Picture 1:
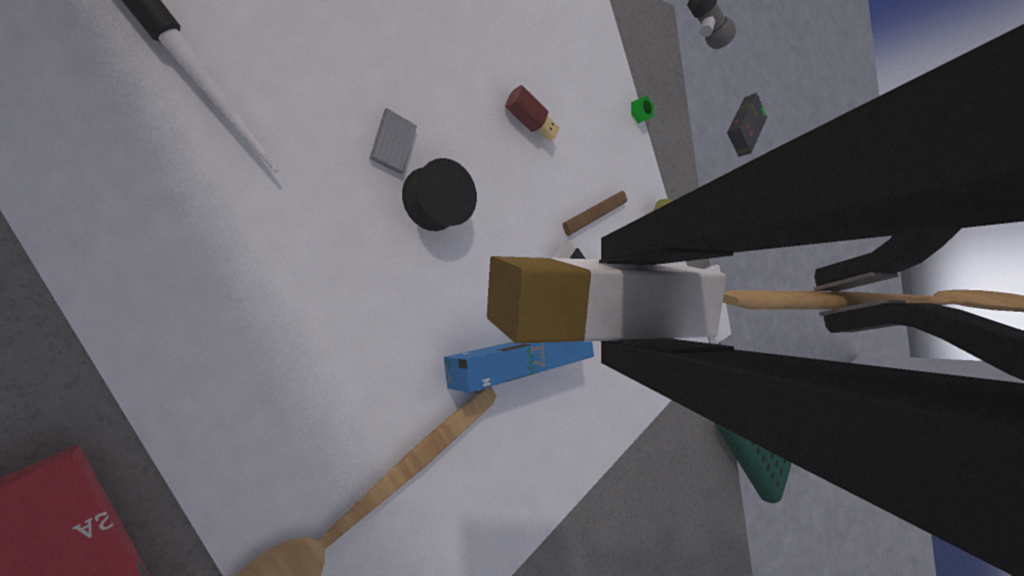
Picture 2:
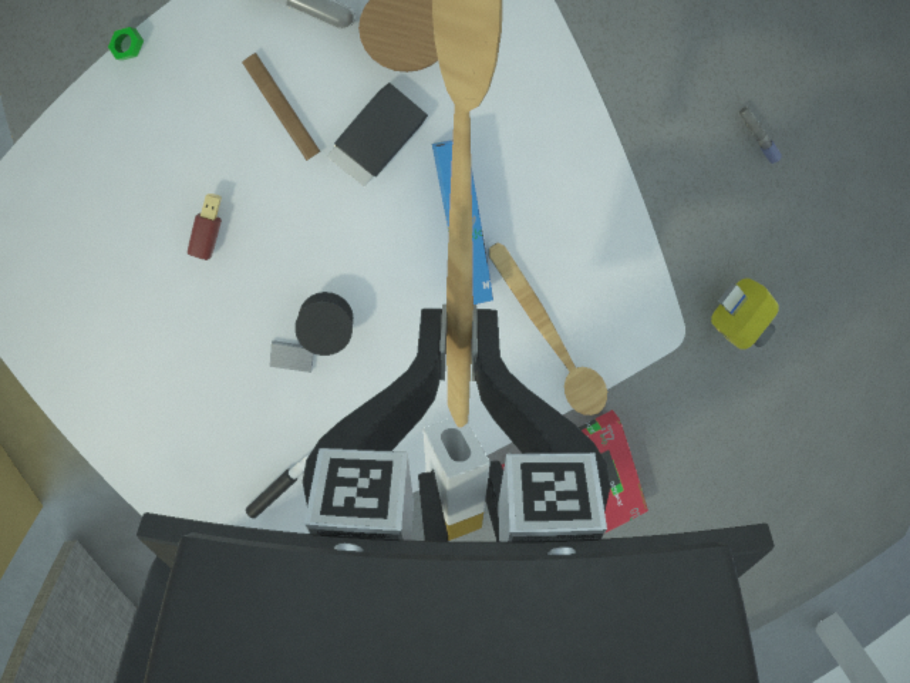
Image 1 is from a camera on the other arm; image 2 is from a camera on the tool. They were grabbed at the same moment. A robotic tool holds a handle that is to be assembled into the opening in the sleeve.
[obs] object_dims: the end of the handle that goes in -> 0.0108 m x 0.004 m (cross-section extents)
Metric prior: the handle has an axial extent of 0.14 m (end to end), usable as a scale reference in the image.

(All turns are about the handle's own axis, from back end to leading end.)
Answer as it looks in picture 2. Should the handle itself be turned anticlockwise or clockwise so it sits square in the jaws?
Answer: clockwise

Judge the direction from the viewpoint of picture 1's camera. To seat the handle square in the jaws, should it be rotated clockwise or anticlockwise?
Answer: anticlockwise

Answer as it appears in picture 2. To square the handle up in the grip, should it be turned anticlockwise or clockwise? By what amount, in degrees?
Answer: clockwise, 24°

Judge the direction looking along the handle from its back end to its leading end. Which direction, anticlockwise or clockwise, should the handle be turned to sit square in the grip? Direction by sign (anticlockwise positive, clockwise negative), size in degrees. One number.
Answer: -24
